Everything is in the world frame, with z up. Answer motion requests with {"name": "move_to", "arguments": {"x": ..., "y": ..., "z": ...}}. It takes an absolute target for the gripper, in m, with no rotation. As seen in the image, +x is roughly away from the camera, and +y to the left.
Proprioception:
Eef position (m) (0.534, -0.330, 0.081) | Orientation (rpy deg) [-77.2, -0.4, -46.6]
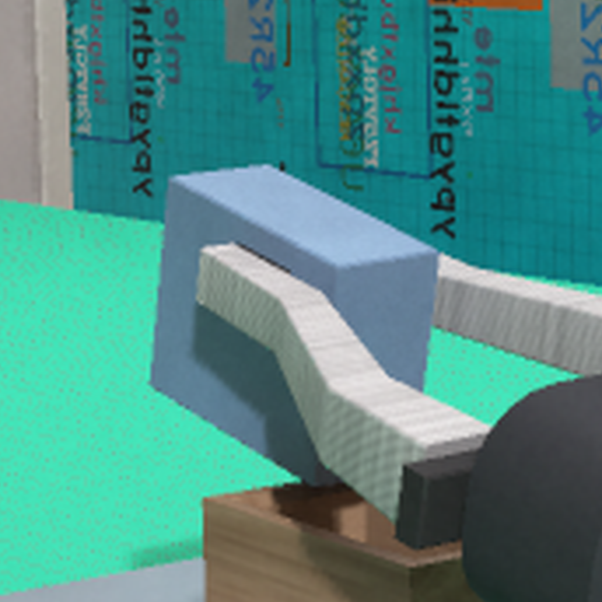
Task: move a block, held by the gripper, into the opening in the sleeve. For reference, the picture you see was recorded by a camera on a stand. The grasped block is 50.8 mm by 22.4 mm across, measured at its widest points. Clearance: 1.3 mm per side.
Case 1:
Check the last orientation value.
[-77.2, -0.4, -46.6]
